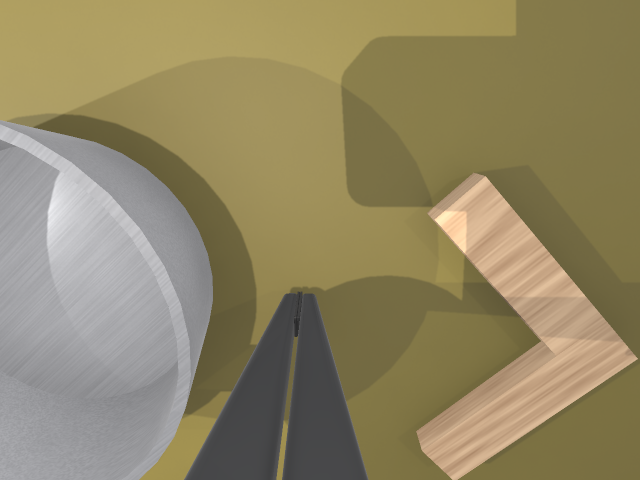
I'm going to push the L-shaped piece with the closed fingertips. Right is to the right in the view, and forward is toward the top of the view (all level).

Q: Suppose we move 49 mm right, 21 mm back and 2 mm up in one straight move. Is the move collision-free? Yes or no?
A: Yes

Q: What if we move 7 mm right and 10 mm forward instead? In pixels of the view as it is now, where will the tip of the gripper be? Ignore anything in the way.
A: (318, 277)
